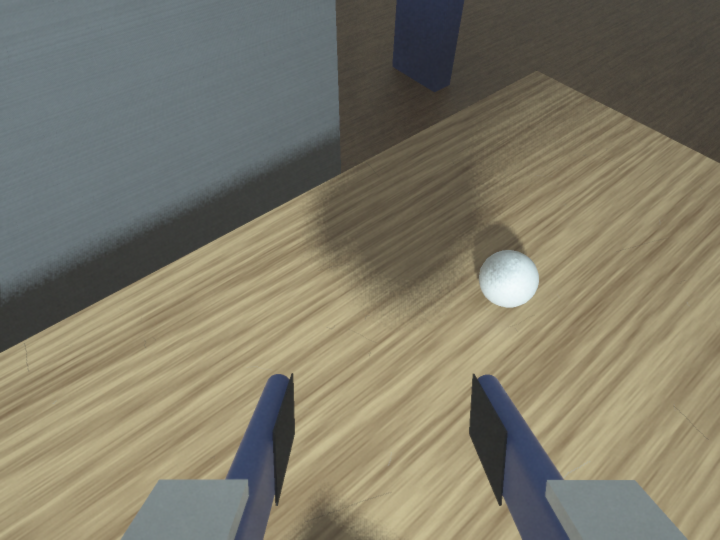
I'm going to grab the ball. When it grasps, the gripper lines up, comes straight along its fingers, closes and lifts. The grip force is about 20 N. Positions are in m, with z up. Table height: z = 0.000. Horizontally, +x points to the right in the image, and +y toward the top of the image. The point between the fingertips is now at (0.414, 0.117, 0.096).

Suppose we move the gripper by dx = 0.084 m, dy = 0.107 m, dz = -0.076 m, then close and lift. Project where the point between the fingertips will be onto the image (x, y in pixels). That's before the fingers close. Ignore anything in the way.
(510, 280)

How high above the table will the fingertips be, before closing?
0.020 m

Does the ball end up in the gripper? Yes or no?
Yes

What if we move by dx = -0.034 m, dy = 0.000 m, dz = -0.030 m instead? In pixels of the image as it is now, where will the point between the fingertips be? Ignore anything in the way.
(289, 433)

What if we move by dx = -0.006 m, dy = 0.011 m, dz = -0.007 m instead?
(362, 381)
